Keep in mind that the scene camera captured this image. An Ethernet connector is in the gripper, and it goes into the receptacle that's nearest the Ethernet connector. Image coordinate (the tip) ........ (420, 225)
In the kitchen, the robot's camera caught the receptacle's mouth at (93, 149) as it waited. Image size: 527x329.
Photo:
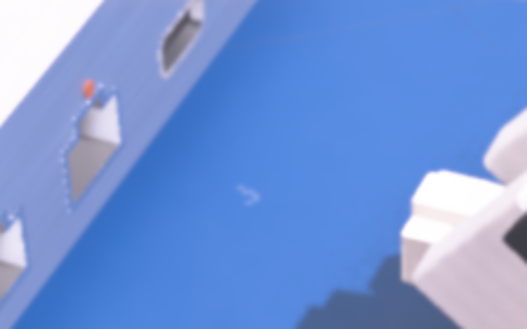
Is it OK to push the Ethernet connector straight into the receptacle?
Yes. It's lined up and straight, so guide it straight in.
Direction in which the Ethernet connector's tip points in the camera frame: [-0.91, -0.24, 0.33]
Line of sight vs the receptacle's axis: 67°
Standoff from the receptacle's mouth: 40.0 mm
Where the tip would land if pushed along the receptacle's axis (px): (94, 147)
